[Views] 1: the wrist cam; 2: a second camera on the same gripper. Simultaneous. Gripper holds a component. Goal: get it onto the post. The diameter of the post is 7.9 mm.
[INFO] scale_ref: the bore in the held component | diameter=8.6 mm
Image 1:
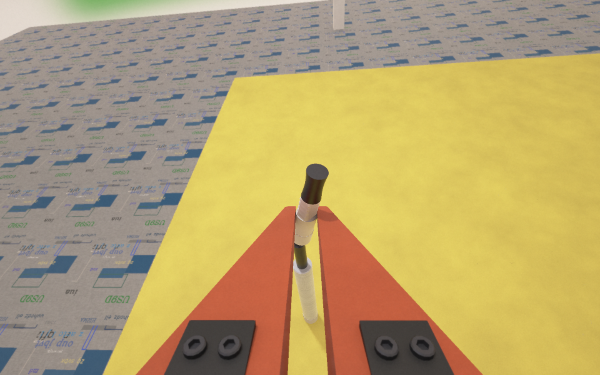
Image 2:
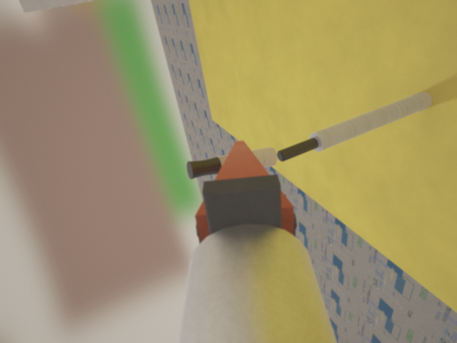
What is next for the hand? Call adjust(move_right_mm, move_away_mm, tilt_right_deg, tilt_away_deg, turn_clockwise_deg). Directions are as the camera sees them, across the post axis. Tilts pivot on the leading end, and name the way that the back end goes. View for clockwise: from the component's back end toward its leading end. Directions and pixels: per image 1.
adjust(-2.1, -0.1, -12, 3, 0)
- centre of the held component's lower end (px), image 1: (301,236)
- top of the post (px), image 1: (298,242)
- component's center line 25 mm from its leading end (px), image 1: (307,212)
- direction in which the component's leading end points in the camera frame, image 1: [-0.13, 0.67, 0.73]
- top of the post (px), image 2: (279,156)
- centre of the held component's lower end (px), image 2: (272,156)
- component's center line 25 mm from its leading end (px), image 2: (238,162)
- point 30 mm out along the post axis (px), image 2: (239,172)
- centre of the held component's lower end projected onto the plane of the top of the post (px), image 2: (279,153)
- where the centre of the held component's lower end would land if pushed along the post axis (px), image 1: (301,241)
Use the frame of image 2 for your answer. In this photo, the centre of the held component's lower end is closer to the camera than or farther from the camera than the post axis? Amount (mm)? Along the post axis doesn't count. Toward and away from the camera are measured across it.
1 mm closer
